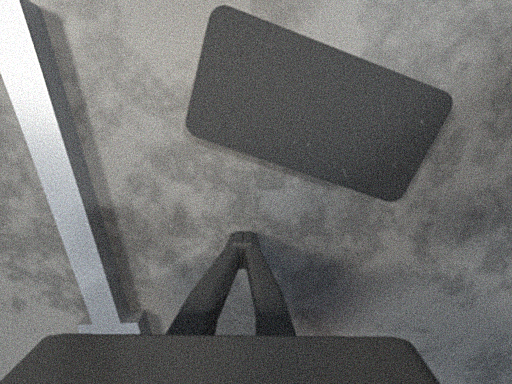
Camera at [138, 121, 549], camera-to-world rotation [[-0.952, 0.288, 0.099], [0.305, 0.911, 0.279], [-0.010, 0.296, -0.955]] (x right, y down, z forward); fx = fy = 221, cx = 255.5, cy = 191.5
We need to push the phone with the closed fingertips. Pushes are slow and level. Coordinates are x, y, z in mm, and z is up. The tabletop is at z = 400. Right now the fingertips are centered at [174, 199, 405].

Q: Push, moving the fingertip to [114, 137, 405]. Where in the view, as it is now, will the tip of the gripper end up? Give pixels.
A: [301, 136]

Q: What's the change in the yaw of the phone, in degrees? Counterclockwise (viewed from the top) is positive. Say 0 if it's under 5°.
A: 0
